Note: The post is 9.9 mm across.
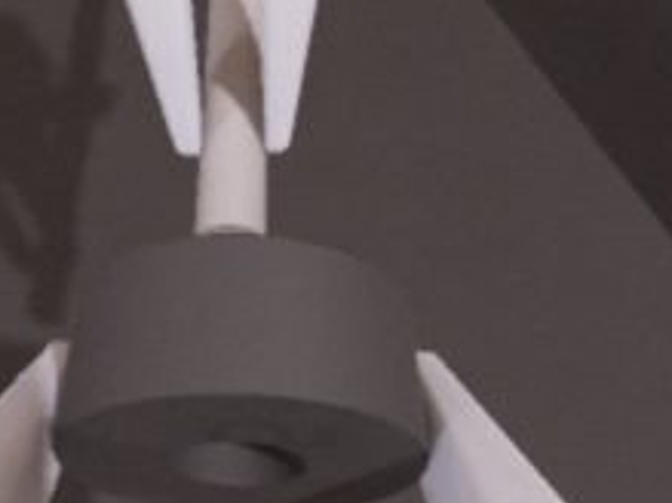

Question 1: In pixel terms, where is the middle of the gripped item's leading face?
x=242, y=317

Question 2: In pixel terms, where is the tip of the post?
x=229, y=243

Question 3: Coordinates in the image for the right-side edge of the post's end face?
x=265, y=244

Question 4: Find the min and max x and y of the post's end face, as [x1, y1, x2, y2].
[194, 224, 265, 261]

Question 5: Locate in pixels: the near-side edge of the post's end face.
x=230, y=224

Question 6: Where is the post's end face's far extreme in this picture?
x=229, y=261

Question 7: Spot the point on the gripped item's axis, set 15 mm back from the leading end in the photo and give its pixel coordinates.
x=239, y=461

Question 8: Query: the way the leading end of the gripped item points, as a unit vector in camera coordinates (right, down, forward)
[0.04, -0.78, 0.63]

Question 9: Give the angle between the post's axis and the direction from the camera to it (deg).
59°

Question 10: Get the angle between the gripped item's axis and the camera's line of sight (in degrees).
63°

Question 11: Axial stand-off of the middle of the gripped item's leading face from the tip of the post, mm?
19.5 mm

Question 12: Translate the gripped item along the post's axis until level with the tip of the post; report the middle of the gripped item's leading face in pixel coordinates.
x=245, y=171

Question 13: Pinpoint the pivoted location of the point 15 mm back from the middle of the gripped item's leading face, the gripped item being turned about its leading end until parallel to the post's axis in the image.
x=239, y=461

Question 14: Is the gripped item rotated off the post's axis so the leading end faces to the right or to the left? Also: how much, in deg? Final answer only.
0°

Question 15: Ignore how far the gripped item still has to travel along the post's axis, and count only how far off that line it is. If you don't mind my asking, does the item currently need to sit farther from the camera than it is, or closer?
farther

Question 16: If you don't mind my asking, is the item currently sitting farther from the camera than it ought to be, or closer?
closer
